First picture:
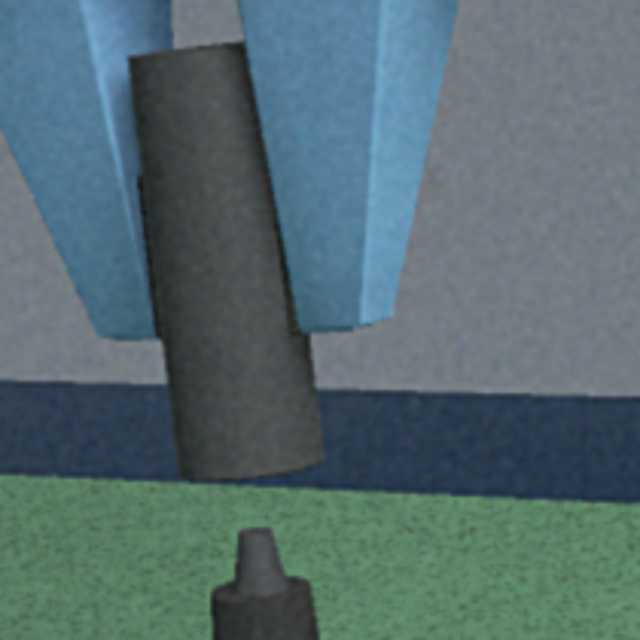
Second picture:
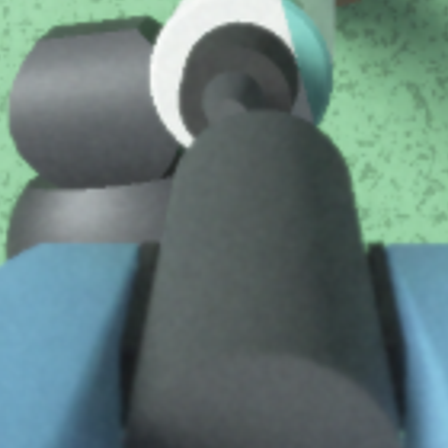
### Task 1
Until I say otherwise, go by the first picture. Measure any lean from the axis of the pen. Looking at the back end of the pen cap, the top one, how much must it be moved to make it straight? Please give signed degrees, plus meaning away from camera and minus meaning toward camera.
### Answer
-4°

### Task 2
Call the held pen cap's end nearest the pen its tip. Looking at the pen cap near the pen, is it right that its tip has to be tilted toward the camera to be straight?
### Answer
No

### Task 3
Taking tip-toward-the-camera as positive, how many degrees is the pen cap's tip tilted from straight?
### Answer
4 degrees

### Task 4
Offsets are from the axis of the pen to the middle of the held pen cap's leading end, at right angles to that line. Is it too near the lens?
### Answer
No

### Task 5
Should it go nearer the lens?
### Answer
Yes
